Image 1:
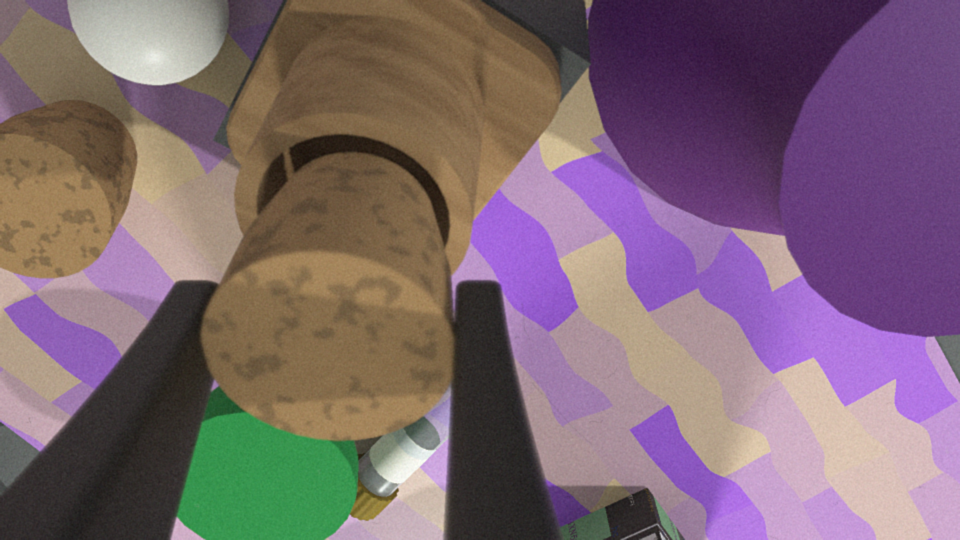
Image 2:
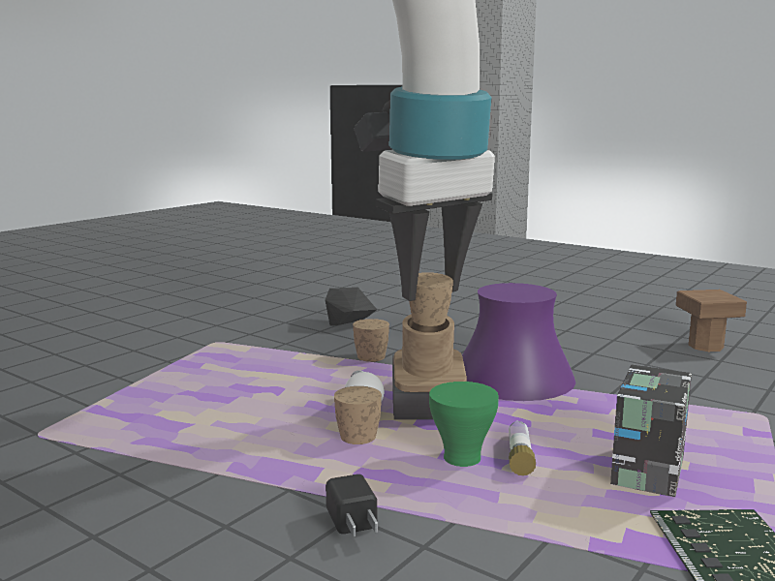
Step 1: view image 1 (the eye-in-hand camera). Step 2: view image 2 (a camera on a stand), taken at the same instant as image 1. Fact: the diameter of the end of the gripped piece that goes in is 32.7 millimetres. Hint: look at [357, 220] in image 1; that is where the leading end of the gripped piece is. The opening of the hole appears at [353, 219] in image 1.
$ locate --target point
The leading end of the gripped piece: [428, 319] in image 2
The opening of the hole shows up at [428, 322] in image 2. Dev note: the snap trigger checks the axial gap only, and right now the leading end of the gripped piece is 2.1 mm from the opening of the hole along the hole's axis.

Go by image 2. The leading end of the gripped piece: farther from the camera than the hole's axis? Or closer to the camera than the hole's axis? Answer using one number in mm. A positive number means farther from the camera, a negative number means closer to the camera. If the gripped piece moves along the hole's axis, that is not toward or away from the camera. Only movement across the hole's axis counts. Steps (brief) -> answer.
Image 2: leading end at [428, 319], hole at [428, 322]
Image 1: leading end at [357, 220], hole at [353, 219]
Let g be the gap along the axis, d the offset away from image 2's camera, and s the offset to the right in image 2
s ≈ 0.1 mm
In image 2 it looks 2.6 mm out along the axis: 0.89 g + 0.45 d = 2.6
In image 1 it looks 0.1 mm out along the axis: 0.61 g - 0.76 d + 0.24 s = 0.1
Solving: g = 2.1 mm, d = 1.6 mm
So: 1.6
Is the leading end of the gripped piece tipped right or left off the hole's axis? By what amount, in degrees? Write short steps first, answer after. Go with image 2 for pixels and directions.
Leading end at [428, 319]
30 mm back along its center line: [430, 283]
If it were straight, that would be at [429, 284]
The difference has a component of 1.0 px right
At about 1.3 px/mm, that's 1.0 / 1.3 = 0.8 mm
Its rear end leans asin(0.8 / 30) = 2° that way, so its leading end points left
So: Left, 2 degrees
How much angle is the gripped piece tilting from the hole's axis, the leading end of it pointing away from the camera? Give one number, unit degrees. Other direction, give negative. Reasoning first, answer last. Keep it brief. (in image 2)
Leading end at [428, 319]
30 mm back along its center line: [430, 283]
If it were straight, that would be at [429, 284]
The difference has a component of 1.0 px farther from the camera
At about 0.53 px/mm, that's 1.0 / 0.53 = 1.9 mm
Its rear end leans asin(1.9 / 30) = 4° that way, so its leading end points closer to the camera
So: -4
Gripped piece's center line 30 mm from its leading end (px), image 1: [332, 338]
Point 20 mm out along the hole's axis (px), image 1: [330, 295]
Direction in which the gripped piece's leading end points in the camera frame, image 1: [0.00, -0.60, 0.80]
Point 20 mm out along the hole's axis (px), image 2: [428, 299]
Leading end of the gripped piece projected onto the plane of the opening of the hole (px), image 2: [428, 321]
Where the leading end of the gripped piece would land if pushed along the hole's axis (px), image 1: [359, 213]
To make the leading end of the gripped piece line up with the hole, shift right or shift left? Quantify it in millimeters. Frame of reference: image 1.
Left, 0.6 mm
